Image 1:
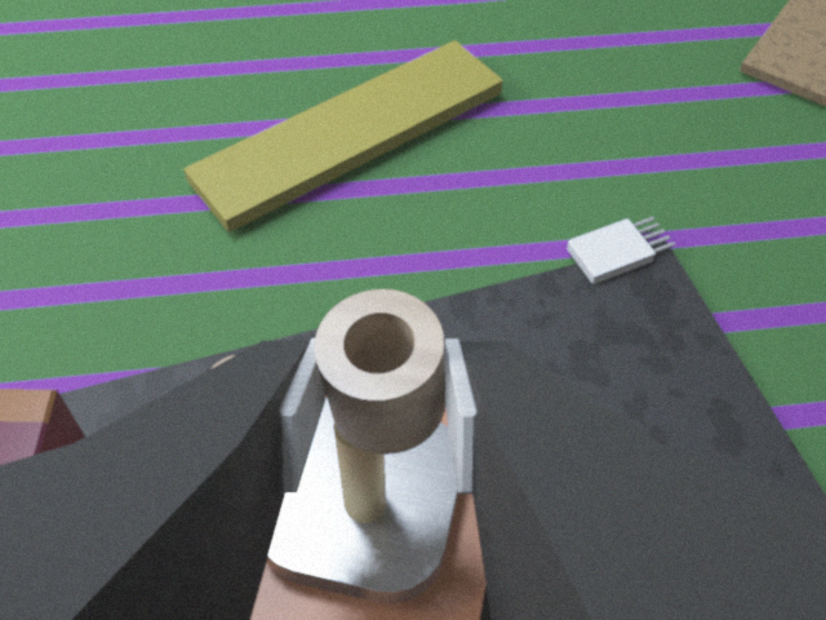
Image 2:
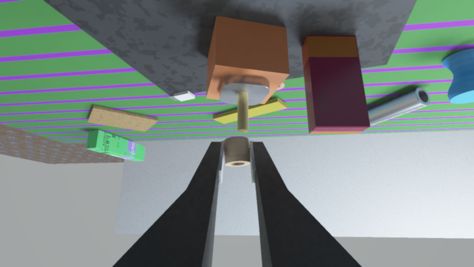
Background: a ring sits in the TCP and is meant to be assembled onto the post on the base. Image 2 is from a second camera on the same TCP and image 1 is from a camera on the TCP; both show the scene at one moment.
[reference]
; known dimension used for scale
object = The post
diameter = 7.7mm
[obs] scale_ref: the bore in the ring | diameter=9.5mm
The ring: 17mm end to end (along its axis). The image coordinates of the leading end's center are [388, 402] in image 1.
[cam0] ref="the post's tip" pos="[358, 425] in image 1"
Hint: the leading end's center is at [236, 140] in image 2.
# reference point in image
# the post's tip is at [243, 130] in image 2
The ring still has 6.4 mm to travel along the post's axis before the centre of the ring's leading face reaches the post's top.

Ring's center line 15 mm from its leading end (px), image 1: [380, 349]
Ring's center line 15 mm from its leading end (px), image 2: [237, 161]
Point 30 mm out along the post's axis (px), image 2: [243, 174]
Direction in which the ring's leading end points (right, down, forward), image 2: [-0.06, -0.94, 0.33]
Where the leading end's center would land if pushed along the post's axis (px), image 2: [236, 131]
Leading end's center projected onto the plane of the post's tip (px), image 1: [388, 423]
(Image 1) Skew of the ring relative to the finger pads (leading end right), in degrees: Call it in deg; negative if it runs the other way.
3
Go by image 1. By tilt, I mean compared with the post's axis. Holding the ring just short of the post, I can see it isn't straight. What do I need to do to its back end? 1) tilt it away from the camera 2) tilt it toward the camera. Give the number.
1
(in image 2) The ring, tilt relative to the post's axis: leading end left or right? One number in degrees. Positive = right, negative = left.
-3
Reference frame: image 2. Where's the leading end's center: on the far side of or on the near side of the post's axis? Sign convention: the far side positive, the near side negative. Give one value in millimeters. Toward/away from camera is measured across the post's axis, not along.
0
